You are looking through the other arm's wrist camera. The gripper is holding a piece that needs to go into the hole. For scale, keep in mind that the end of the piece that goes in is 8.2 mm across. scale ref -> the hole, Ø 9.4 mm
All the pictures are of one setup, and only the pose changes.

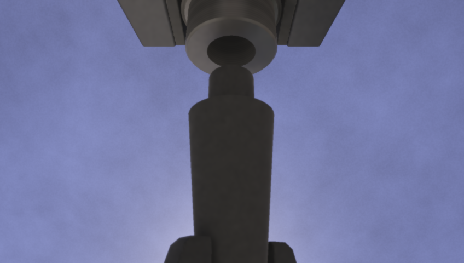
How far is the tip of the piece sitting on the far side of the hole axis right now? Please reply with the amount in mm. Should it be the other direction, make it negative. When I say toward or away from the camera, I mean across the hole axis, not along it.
0.0
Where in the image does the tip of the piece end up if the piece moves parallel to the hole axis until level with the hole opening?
(231, 52)
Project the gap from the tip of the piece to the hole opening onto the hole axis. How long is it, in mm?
5.9 mm

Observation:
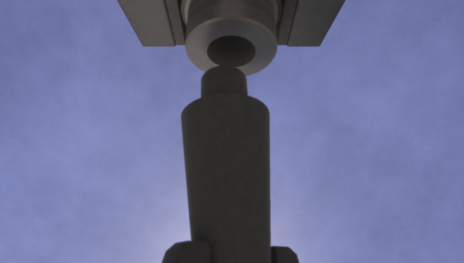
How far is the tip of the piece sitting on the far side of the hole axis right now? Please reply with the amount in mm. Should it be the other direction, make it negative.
-0.9
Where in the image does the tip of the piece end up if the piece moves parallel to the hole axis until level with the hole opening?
(224, 49)
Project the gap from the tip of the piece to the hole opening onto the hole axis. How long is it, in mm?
6.9 mm

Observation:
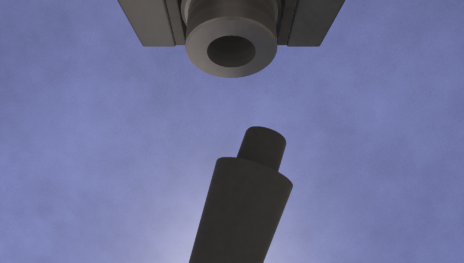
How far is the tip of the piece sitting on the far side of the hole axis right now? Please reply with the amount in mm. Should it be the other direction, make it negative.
8.2
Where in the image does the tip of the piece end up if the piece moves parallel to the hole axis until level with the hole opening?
(263, 76)
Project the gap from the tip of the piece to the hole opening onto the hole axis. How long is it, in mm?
14.2 mm

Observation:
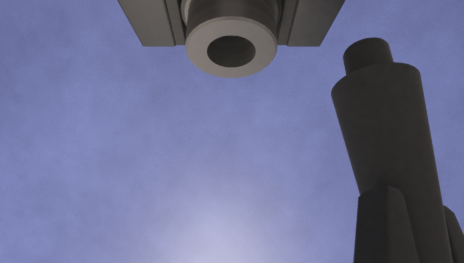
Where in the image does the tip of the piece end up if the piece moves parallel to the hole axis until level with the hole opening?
(365, 51)
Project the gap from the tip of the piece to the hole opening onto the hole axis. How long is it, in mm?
0.1 mm

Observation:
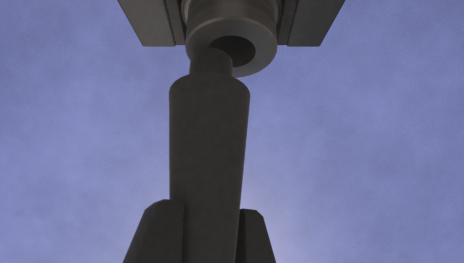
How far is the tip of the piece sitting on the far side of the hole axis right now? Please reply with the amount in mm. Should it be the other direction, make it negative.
1.5
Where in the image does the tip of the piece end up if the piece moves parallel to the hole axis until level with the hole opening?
(211, 57)
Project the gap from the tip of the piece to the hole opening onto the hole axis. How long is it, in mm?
1.2 mm

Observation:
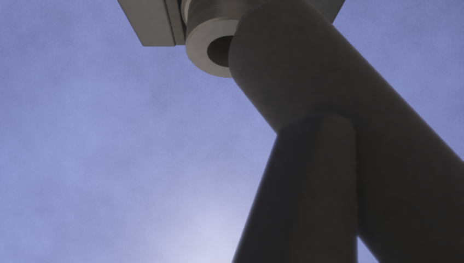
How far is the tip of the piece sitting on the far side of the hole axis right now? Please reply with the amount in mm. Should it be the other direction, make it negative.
-9.3
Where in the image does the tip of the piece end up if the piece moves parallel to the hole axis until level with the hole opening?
(258, 14)
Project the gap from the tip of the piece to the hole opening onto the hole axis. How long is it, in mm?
3.4 mm

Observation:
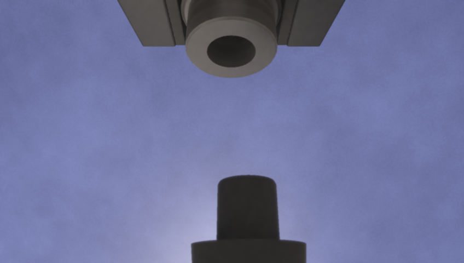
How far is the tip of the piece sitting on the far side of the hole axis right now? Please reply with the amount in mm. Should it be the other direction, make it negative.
-4.6
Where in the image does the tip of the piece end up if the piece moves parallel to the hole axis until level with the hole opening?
(243, 35)
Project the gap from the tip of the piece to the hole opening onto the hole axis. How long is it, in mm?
27.0 mm

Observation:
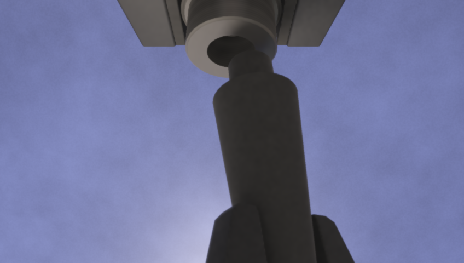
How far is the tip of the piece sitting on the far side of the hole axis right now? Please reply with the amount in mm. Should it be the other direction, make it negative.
-0.1
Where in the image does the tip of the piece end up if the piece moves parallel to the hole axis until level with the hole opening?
(249, 51)
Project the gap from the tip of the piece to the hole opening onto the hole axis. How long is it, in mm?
3.2 mm
